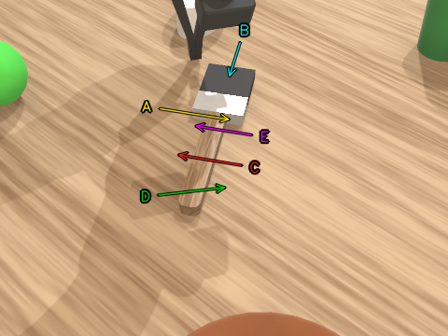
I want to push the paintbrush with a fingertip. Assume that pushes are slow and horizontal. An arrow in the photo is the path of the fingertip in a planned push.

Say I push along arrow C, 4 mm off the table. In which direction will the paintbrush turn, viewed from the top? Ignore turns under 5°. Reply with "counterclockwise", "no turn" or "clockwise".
clockwise
